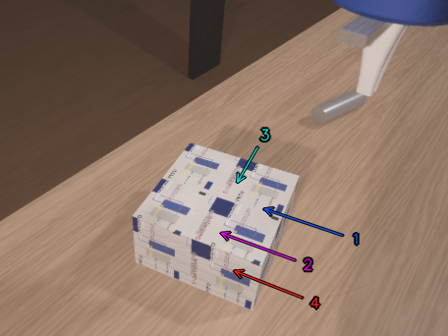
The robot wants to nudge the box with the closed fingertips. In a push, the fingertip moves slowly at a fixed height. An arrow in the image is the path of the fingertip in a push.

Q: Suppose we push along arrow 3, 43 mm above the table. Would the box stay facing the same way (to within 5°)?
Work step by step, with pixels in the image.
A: The push goes from (257, 147) to (237, 181).
In the image, it goes mostly down.
The center of mass is at (218, 218). Projected to the push's height, it's at (219, 203).
The push's line passes through the center of mass.
Pushing down, through the center of mass, slides it with almost no turn.
Answer: Yes.
